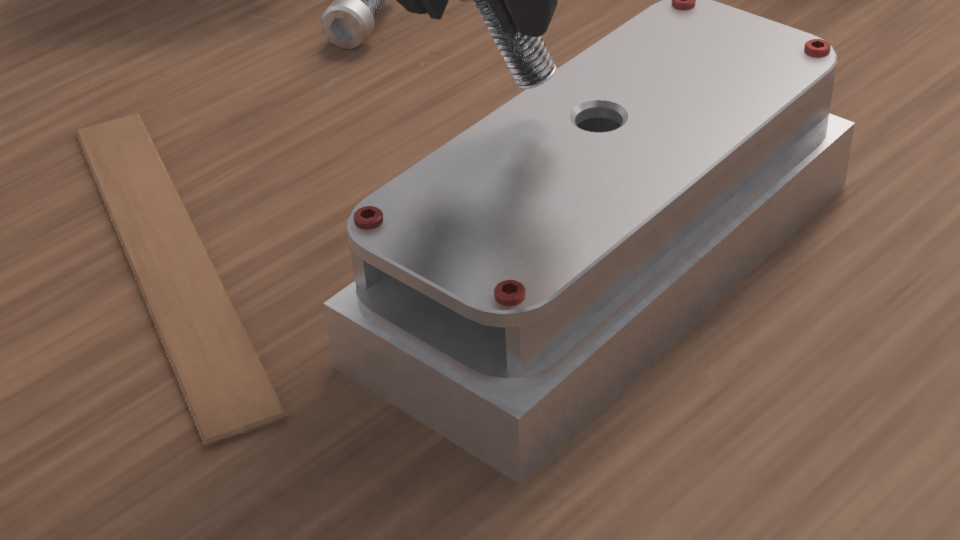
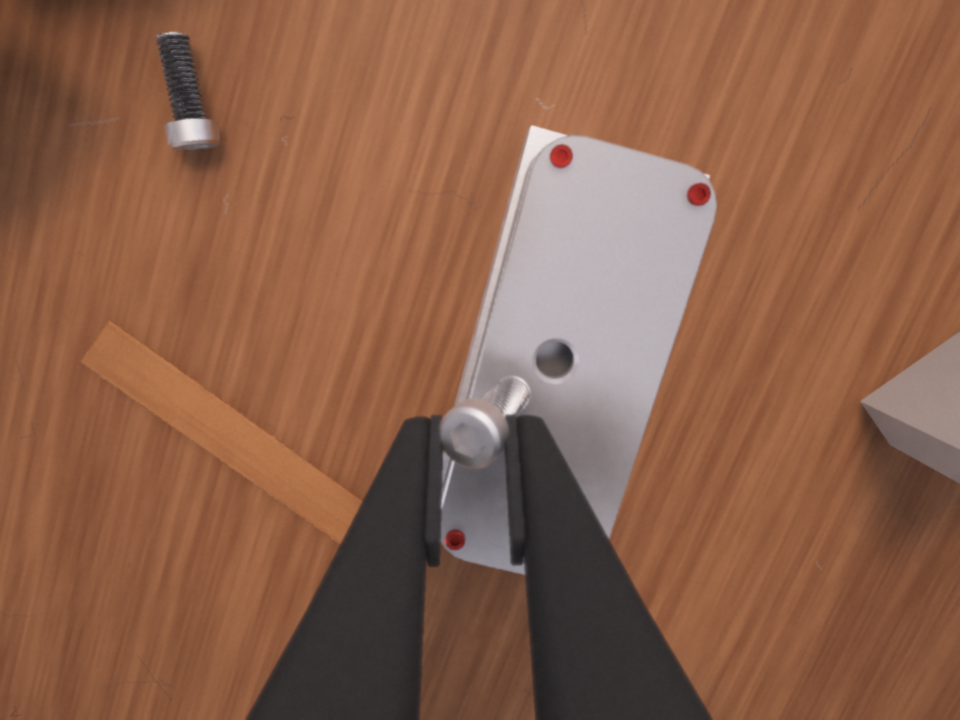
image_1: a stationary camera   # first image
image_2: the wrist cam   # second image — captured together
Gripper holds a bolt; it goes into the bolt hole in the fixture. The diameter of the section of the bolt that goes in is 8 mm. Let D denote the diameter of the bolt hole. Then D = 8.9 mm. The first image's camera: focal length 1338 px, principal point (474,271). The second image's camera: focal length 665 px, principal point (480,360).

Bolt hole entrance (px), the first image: (598,116)
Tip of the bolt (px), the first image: (537,77)
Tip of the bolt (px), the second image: (514,392)
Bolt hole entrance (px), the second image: (555,361)
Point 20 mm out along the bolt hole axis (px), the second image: (567,382)
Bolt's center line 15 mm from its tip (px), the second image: (489,417)
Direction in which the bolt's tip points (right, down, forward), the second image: [0.38, -0.30, 0.88]
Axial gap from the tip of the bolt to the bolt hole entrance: 8.8 mm
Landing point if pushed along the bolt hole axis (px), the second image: (511,382)
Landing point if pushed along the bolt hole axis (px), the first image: (538,118)

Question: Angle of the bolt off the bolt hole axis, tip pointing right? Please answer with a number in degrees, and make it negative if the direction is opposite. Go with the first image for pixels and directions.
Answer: 24

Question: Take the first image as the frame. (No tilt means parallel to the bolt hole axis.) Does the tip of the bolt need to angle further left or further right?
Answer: Further left

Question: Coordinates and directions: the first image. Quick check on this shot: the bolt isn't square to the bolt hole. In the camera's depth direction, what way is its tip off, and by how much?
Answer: Toward the camera, 4°
